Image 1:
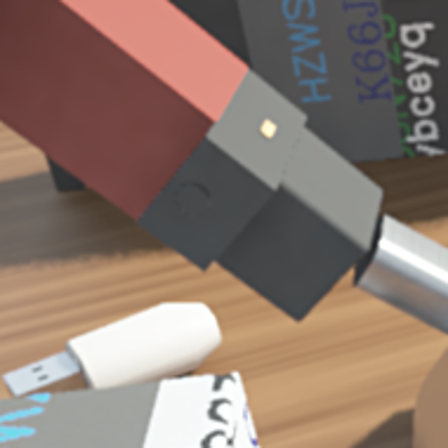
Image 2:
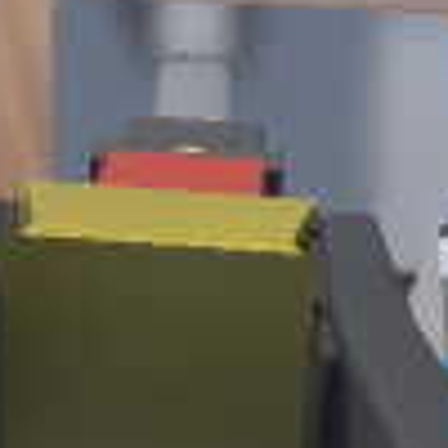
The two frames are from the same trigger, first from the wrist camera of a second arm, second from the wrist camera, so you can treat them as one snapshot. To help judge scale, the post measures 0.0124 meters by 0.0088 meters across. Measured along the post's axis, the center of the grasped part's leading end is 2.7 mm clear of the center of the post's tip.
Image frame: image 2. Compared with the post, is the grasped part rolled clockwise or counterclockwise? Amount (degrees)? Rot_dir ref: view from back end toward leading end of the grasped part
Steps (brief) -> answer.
Across its leading end, its midline runs from (127, 167) to (261, 176)
Matched to the post, that would run from (127, 167) to (261, 176)
So it's rolled about 0°
So: 0°
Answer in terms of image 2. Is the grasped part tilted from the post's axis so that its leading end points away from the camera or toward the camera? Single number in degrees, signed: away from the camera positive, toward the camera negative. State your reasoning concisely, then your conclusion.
If it were straight, the grasped part would be seen about 25° from end-on
It's seen about 16° from end-on
Its back end leans 25 - 16 = 9° toward the camera, so its leading end points away from the camera
So: +9
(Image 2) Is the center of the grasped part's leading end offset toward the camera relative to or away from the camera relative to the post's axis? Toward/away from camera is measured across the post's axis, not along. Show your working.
Image 2: leading end at (194, 172), post at (194, 147)
Image 1: leading end at (342, 255), post at (368, 250)
Let g be the gap along the axis, d the offset away from image 2's camera, and s the offset to the right in image 2
s ≈ 0.0 mm
In image 2 it looks 3.6 mm out along the axis: 0.41 g + 0.91 d = 3.6
In image 1 it looks 2.9 mm out along the axis: 0.98 g + 0.08 d - 0.17 s = 2.9
Solving: g = 2.7 mm, d = 2.7 mm
So: Away
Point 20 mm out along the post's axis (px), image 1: (238, 182)
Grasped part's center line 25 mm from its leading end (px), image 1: (194, 142)
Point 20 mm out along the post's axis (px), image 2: (194, 208)
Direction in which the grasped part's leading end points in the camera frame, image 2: [0.04, -0.35, 0.94]
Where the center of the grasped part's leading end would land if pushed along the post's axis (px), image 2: (194, 164)
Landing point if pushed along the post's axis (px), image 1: (359, 264)
